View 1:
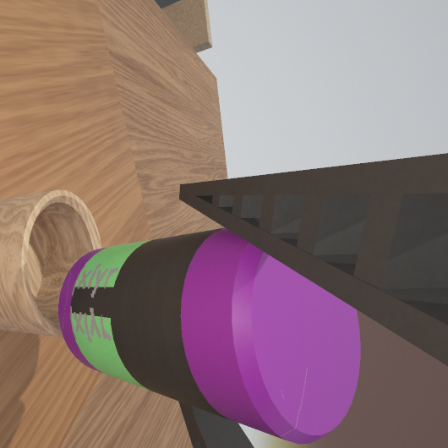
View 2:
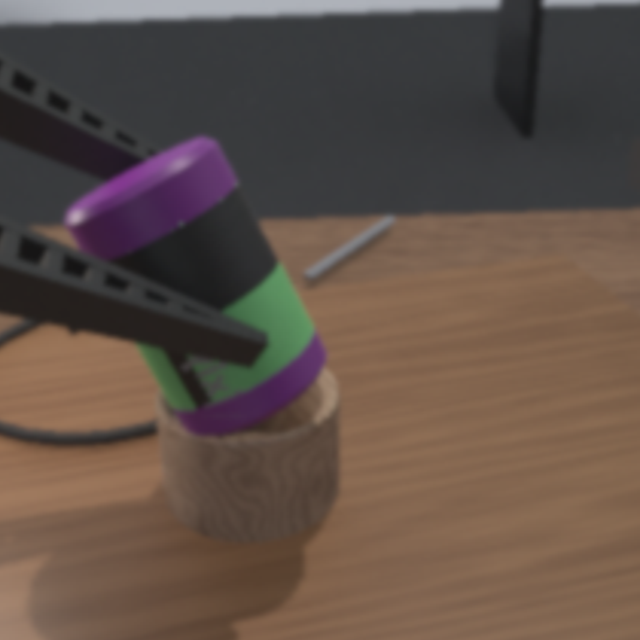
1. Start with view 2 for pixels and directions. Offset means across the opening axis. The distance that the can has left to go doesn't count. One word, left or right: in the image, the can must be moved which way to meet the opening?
left

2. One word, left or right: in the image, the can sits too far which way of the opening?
right

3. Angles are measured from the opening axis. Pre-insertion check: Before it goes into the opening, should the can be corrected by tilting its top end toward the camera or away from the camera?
Its top end should be tilted 10.5° toward the camera.

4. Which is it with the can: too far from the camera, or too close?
Too close to the camera, 17.4 mm.

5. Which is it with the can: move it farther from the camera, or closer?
Move it farther from the camera, 17.4 mm.

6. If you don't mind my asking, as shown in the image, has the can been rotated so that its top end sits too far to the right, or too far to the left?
Its top end sits 24.7° too far to the left.
